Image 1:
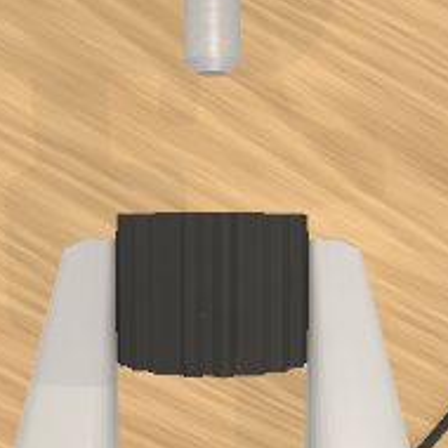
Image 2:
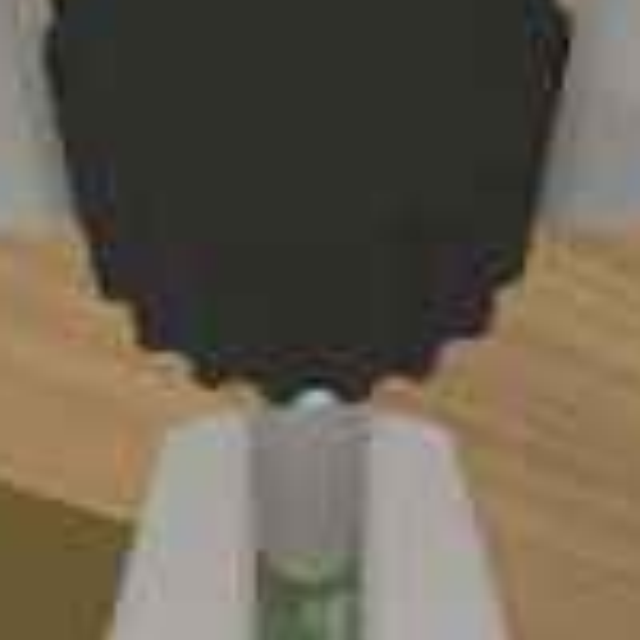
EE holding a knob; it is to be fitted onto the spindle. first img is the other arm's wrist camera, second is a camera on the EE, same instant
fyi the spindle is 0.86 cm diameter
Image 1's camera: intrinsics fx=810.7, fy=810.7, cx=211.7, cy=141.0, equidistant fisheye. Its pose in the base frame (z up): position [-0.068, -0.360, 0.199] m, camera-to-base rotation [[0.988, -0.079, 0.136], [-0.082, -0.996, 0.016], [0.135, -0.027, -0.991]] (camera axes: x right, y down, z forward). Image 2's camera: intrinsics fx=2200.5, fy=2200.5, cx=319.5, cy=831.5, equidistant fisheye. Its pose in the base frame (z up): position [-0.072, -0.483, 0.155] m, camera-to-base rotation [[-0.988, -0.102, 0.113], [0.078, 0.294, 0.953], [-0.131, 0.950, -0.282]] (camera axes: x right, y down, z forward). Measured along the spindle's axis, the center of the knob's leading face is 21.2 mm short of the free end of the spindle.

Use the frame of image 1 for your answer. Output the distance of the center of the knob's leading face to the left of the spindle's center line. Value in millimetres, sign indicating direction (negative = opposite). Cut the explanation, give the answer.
0
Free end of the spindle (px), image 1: [212, 73]
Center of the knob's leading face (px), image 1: [212, 215]
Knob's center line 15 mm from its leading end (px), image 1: [212, 316]
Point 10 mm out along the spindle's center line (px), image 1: [212, 139]
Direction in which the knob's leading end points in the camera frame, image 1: [0.00, -0.99, 0.12]
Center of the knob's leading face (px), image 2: [307, 200]
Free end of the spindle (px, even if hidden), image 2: [307, 339]
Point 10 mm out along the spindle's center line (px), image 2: [307, 278]
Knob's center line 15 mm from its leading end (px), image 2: [307, 76]
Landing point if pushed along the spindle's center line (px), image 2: [307, 339]
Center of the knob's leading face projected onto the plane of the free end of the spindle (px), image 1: [212, 73]

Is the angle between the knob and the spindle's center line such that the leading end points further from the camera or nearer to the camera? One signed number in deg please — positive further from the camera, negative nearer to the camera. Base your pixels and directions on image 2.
0

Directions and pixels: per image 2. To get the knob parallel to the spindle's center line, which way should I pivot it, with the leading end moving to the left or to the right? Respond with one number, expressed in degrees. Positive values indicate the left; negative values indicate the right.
0
